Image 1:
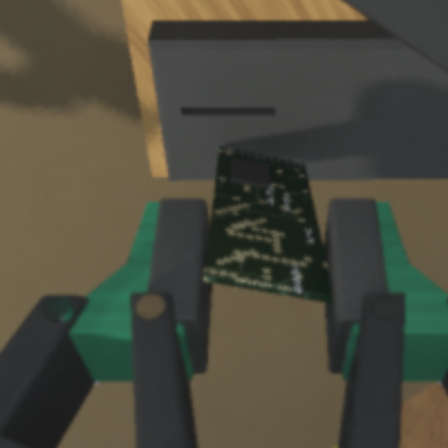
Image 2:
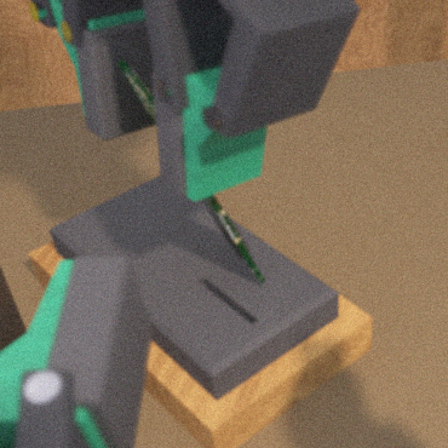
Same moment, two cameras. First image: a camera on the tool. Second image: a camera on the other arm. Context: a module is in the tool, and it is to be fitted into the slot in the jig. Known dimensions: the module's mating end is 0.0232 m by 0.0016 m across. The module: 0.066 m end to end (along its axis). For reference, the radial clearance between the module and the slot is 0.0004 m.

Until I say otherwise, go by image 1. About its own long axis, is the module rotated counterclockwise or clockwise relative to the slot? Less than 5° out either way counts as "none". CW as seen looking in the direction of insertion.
clockwise
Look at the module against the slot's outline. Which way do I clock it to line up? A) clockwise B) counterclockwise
B
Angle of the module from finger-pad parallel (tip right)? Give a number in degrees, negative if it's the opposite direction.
-2
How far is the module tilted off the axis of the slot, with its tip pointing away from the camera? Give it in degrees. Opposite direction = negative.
19
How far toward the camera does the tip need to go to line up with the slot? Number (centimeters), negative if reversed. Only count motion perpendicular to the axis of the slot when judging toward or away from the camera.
1.28
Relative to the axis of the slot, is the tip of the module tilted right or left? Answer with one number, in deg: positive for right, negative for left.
0
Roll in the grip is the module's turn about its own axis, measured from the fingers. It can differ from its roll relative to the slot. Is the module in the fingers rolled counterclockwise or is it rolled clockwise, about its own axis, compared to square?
clockwise
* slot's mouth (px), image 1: (228, 111)
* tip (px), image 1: (261, 156)
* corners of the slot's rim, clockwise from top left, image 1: (180, 107), (275, 107), (275, 115), (181, 115)
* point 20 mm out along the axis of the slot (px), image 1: (225, 162)
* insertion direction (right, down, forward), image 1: [-0.01, -0.72, 0.70]
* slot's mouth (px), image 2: (227, 300)
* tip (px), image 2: (245, 258)
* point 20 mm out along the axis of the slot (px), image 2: (218, 243)
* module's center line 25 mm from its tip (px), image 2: (210, 202)
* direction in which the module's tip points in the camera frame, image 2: [0.28, 0.55, 0.79]
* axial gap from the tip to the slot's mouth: 0.21 cm
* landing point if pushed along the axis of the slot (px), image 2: (245, 263)
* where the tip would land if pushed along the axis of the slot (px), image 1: (261, 151)
